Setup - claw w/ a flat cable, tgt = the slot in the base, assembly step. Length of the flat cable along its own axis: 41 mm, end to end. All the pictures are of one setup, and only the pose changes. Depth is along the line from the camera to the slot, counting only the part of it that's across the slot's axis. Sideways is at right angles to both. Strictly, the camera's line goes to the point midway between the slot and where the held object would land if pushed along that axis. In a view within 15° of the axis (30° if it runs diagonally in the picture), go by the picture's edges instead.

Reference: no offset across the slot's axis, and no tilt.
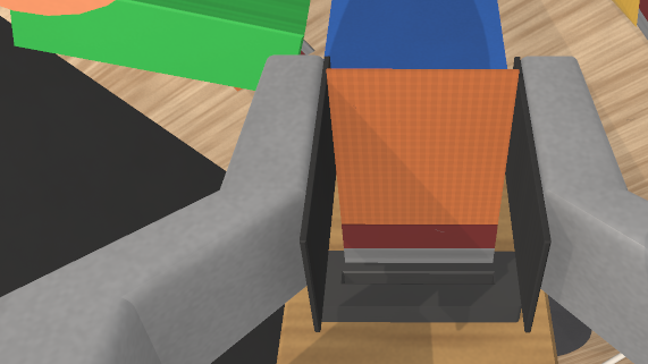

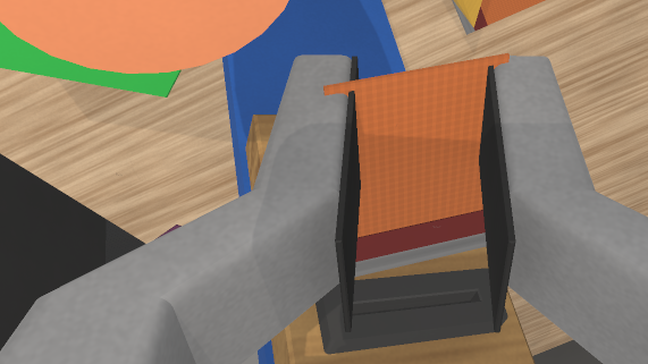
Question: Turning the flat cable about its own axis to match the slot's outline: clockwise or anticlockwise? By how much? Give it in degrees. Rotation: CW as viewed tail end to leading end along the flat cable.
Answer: 0.4° anticlockwise

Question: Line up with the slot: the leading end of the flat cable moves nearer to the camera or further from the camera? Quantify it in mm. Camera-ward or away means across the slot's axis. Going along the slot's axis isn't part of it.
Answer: 3.4 mm further

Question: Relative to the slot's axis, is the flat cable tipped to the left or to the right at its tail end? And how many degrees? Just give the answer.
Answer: 15.5° left
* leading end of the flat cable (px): (415, 260)
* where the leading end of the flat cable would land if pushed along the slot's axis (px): (390, 304)
